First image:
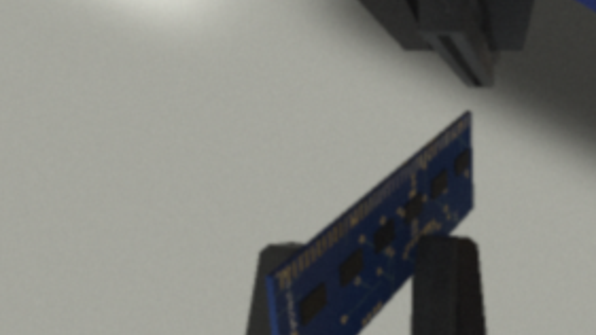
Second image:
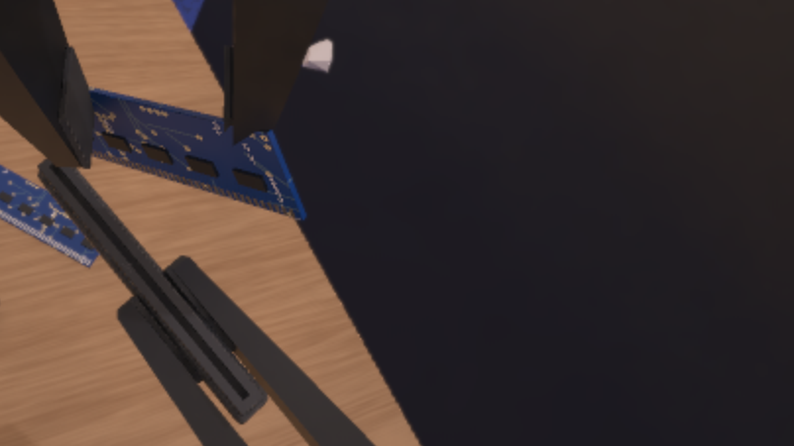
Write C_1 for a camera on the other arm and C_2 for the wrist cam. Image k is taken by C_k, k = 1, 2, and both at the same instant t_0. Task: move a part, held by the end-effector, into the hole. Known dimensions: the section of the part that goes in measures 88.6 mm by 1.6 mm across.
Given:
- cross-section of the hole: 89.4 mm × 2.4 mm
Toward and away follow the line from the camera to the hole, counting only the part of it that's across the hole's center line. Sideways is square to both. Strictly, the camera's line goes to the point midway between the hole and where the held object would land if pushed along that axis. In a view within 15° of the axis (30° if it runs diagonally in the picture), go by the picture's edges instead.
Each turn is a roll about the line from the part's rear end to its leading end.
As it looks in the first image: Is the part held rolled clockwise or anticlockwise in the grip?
Anticlockwise

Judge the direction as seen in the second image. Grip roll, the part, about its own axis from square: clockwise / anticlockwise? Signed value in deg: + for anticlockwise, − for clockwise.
-31.0

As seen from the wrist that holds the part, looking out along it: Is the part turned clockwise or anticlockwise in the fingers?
Clockwise
